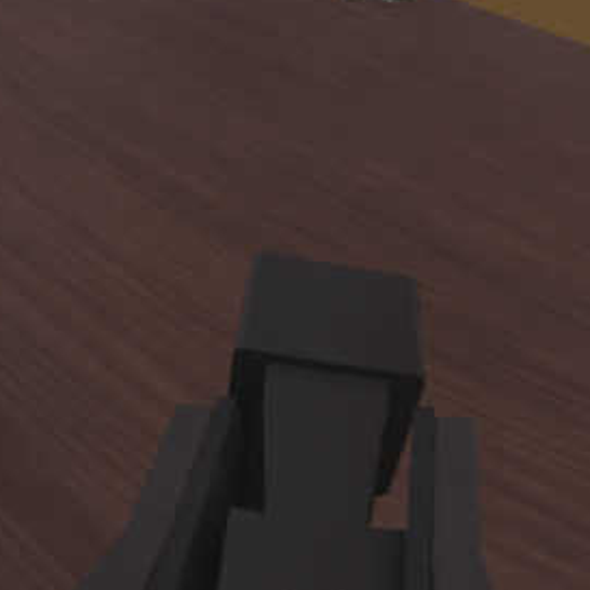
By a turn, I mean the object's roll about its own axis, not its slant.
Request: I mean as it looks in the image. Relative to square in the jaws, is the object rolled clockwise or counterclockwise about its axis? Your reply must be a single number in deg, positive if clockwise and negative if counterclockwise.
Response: 13
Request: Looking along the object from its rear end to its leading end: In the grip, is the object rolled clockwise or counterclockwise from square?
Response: Clockwise
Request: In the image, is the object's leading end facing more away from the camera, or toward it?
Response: Away
